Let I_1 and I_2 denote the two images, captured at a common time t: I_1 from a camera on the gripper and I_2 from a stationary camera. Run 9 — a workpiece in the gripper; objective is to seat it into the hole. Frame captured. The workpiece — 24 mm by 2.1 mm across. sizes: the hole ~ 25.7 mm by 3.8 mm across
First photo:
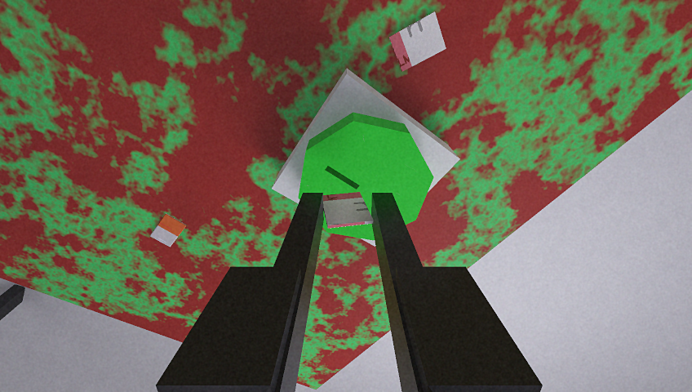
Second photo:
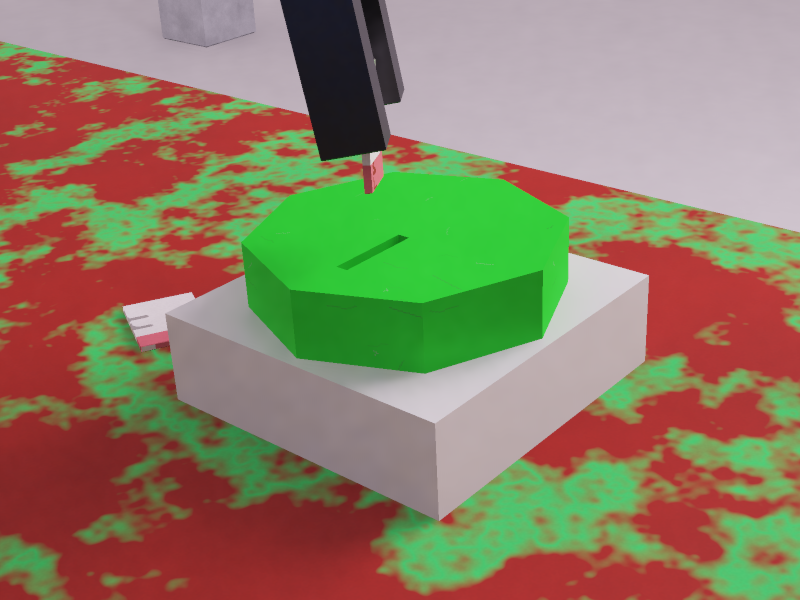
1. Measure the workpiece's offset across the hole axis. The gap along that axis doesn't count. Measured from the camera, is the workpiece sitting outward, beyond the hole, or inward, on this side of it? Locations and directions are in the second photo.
Inward
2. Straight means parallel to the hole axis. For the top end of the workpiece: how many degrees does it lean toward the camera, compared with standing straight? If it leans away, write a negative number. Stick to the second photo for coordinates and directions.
-10.9°
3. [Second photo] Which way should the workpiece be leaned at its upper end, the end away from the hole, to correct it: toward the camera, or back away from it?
Toward the camera
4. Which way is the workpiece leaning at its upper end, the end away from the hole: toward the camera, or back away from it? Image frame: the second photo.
Back away from it
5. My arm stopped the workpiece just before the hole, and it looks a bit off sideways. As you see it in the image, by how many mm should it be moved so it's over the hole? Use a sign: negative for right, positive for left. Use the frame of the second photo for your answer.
+1.4 mm
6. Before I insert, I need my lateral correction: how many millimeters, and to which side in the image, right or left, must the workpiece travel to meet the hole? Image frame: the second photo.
1.4 mm, left
